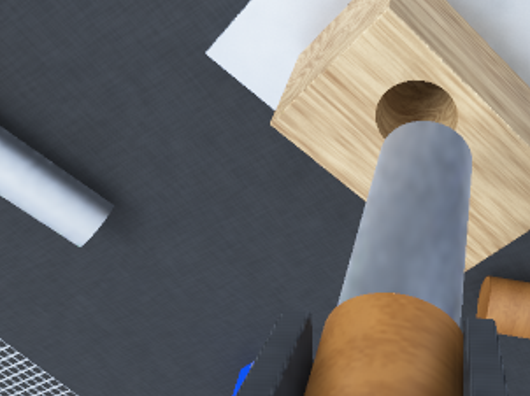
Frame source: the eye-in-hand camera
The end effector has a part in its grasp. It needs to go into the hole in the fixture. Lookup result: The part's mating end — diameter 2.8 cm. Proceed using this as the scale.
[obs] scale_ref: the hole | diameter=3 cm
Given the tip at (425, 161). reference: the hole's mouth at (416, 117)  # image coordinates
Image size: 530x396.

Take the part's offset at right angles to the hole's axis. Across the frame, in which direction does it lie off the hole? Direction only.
right
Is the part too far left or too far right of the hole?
right
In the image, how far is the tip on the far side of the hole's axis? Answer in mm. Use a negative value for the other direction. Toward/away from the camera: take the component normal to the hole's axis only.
-9.2
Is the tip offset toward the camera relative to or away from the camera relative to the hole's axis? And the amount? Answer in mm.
9.2 mm toward
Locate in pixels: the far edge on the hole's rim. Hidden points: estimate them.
(414, 152)
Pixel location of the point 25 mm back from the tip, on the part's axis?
(416, 212)
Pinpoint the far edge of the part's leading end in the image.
(423, 197)
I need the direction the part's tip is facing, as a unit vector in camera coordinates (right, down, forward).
[0.14, -0.62, 0.77]
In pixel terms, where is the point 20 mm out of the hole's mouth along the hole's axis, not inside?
(414, 147)
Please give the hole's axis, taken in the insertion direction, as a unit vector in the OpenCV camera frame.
[0.07, -0.62, 0.78]
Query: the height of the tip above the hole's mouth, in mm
41.7
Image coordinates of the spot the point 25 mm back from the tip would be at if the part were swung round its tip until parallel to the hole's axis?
(423, 212)
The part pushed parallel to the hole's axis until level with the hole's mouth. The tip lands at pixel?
(428, 95)
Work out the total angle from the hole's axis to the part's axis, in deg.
4
